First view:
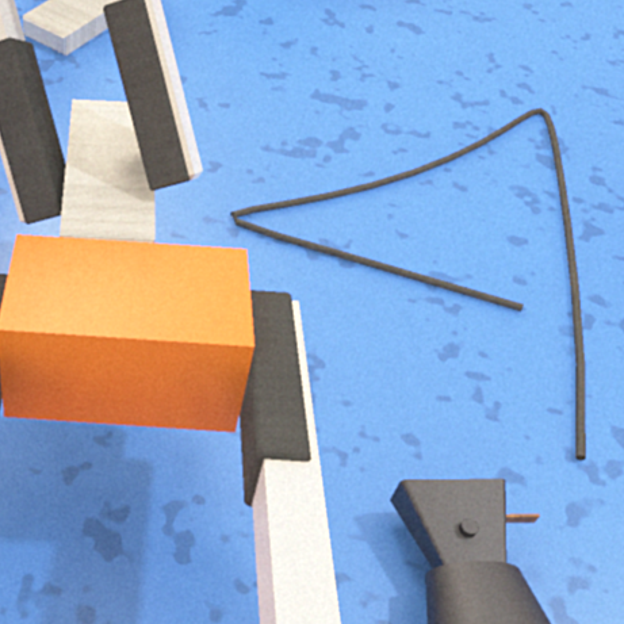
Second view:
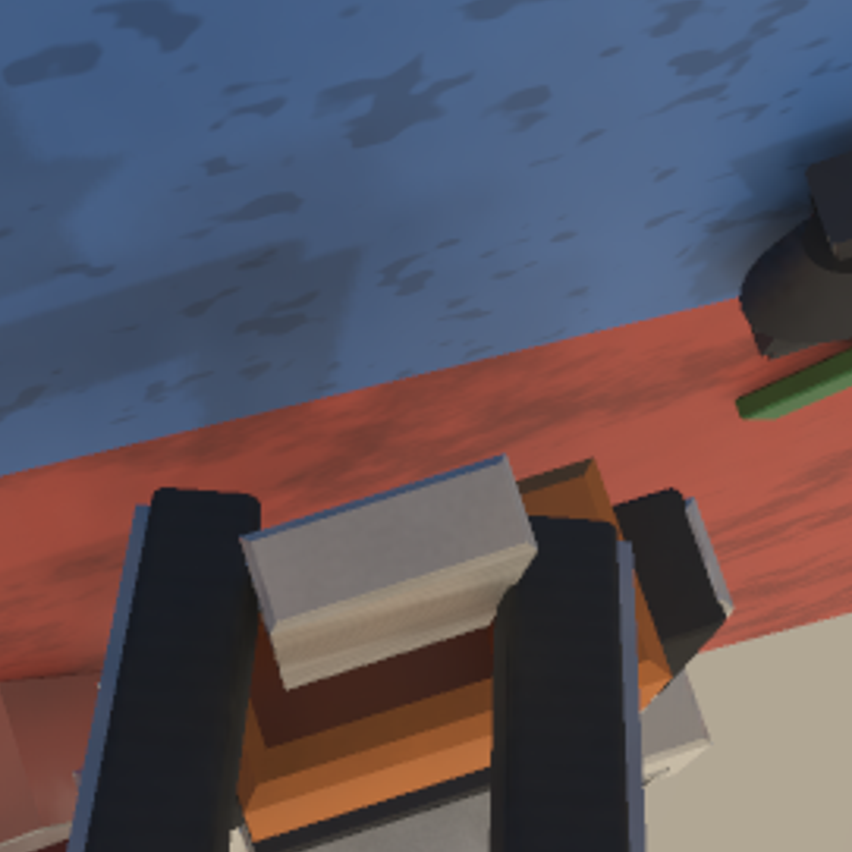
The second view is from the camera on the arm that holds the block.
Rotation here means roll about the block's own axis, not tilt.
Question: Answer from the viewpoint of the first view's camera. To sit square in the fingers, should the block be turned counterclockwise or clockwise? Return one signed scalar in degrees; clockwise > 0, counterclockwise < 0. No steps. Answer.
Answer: -22
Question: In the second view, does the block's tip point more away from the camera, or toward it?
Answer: Away
